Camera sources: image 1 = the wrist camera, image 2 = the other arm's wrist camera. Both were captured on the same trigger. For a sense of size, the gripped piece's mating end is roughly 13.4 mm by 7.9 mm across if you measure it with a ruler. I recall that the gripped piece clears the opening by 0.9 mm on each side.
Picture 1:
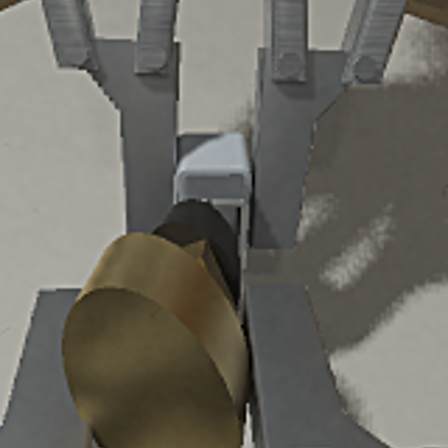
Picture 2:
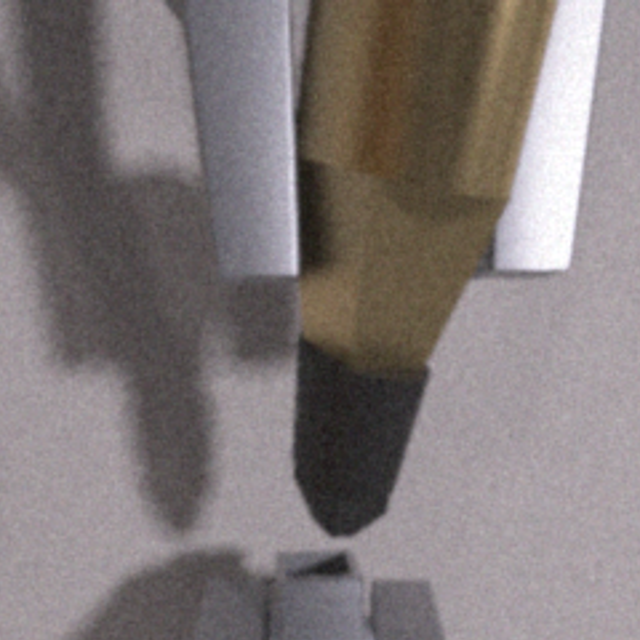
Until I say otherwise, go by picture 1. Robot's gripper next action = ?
Tilt the gripped piece's back end 8° right and 16° farther from the camera, pivoting on its tip. Turn it 24° clockwise, as seen from its back end. Move the gripped piece 1.4 mm right and 7.6 mm farther from the camera. Then slide it straight in.

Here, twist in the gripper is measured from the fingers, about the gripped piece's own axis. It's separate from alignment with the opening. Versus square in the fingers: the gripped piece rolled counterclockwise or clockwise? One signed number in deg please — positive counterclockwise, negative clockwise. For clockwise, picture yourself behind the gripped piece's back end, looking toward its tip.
23

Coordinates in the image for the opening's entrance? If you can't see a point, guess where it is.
(216, 238)

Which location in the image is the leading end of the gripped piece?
(208, 229)

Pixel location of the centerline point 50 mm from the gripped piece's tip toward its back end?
(168, 357)

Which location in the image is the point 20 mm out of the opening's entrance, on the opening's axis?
(221, 302)

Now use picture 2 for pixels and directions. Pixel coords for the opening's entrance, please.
(317, 563)

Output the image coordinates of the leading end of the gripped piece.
(332, 527)

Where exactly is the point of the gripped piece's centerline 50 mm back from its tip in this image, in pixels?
(404, 111)

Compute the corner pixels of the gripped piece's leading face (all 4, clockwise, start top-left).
(312, 518), (334, 517), (353, 536), (331, 538)

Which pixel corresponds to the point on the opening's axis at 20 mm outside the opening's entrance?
(313, 429)

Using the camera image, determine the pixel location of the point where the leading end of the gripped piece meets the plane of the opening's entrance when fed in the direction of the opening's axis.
(333, 575)

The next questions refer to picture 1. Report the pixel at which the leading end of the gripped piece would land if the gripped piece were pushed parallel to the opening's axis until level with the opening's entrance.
(206, 208)

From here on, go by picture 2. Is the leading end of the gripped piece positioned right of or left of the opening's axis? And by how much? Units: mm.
Right, 2.4 mm

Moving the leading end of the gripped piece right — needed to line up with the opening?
No

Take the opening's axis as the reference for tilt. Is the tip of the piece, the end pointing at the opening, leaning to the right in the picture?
No

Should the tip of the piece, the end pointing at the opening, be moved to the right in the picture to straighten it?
Yes
